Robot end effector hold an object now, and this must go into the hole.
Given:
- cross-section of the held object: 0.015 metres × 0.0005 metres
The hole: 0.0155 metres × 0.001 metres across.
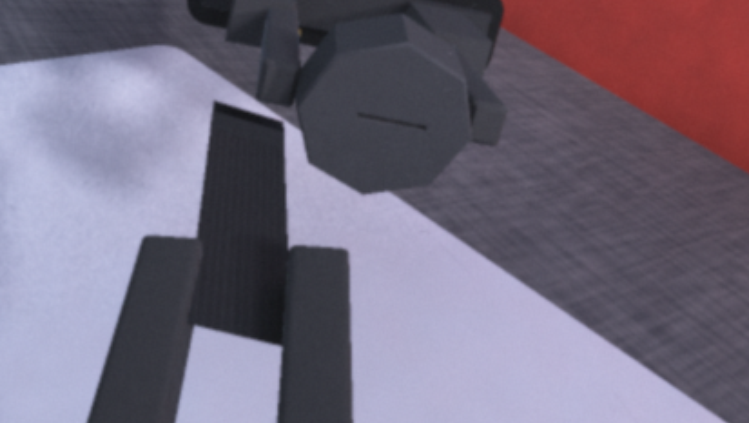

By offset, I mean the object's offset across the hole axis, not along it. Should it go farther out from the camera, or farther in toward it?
Farther out from the camera, 10.0 mm.
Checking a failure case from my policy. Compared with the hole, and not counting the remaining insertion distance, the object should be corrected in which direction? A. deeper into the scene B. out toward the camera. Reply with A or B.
A
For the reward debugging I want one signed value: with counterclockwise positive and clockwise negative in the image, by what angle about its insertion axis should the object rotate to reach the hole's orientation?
9°
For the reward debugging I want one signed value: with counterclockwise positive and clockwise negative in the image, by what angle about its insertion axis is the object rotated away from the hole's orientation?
-9°
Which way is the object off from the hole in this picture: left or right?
left
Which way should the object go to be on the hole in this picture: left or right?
right
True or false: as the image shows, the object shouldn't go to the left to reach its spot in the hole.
True
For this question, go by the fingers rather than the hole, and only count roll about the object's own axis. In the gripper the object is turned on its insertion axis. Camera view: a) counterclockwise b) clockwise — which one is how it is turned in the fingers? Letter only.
b
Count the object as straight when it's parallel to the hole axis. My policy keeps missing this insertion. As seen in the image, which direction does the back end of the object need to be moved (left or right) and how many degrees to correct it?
Left, 3 degrees
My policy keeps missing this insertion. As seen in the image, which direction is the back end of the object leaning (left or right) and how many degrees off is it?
Right, 3 degrees
